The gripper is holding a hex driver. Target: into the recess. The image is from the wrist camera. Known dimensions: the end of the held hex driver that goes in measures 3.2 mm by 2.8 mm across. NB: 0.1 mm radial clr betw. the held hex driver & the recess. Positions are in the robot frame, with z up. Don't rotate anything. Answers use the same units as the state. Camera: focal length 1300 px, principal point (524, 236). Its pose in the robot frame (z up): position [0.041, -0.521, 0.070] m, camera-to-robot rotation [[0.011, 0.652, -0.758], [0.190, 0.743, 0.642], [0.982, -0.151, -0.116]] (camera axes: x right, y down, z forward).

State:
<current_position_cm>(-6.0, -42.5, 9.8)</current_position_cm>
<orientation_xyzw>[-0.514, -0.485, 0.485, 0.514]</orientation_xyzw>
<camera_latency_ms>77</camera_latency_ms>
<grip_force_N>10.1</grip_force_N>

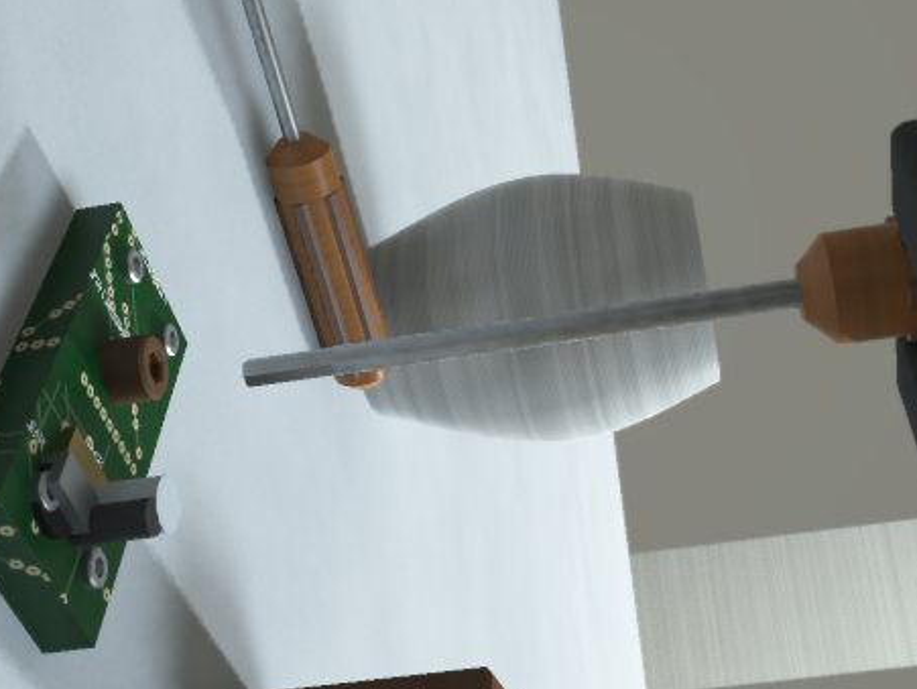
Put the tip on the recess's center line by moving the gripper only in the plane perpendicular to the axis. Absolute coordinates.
(-6.3, -42.5, 9.8)
